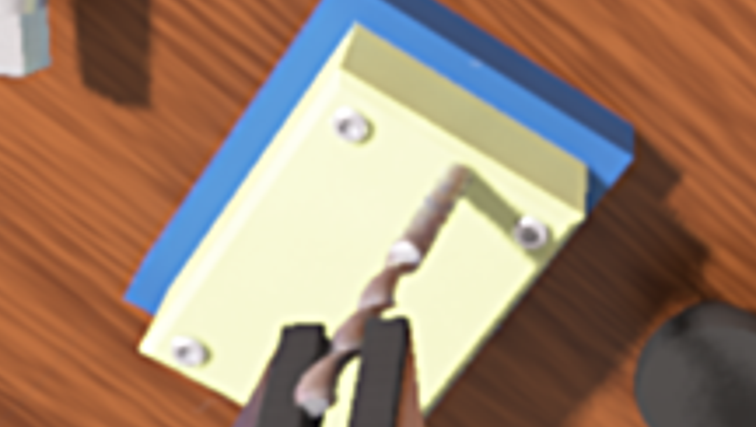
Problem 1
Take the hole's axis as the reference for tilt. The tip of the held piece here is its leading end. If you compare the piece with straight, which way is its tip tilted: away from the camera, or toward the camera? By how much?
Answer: Away from the camera, 5 degrees

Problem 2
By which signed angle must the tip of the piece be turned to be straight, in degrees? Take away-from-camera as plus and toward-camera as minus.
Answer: -5°

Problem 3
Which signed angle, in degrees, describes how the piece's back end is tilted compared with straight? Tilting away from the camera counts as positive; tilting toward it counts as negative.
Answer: -5°

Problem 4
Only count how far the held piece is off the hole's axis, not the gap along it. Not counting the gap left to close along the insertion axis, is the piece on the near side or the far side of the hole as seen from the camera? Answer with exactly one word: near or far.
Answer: near

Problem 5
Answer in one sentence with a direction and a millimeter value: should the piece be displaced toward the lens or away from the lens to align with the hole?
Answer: It should be displaced 7 mm away from the lens.

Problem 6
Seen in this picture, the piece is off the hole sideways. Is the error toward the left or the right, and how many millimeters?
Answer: Toward the right, 1 mm

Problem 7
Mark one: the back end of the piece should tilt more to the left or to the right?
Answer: right

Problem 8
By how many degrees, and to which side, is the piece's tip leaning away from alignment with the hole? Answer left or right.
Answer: 9 degrees, right
